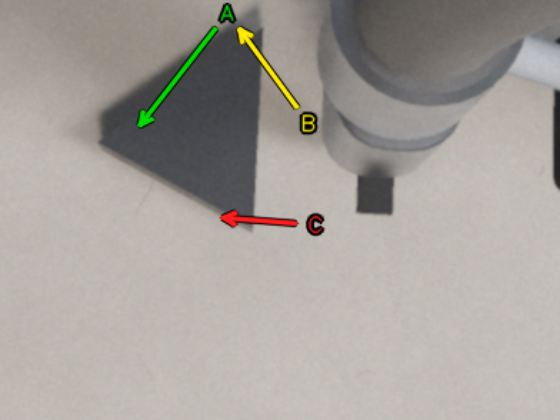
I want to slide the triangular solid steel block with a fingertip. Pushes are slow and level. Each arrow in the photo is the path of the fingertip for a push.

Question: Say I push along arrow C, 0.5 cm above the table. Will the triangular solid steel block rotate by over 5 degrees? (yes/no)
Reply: yes
